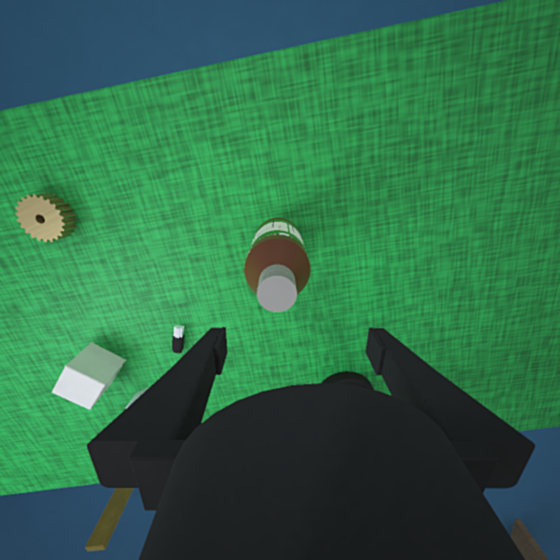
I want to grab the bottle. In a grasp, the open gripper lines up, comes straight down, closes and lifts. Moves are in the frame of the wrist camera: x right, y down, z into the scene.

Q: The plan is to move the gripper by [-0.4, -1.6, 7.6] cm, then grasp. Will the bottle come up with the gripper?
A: No

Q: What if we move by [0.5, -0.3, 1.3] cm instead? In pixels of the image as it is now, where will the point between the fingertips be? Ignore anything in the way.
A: [303, 329]

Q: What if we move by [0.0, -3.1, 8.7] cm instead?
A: [290, 281]
